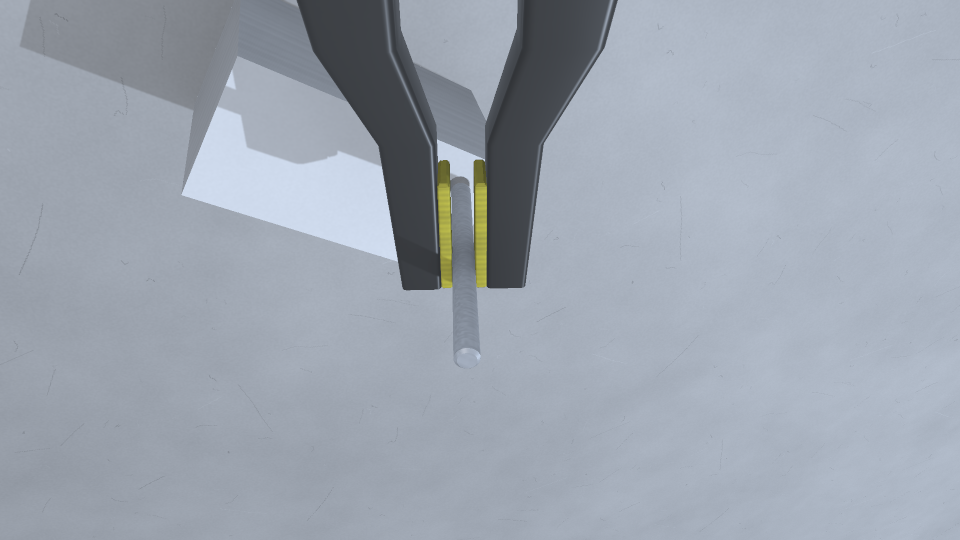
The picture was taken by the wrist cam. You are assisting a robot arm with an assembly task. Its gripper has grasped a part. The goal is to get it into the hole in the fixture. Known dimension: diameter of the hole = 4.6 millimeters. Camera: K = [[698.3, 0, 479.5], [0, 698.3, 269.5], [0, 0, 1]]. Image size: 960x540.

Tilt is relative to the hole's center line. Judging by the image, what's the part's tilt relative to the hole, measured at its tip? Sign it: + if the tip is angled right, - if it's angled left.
8.8°
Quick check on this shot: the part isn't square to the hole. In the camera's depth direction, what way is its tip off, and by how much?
Away from the camera, 9.4°
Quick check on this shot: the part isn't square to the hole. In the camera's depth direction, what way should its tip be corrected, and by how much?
Toward the camera, 9.4°
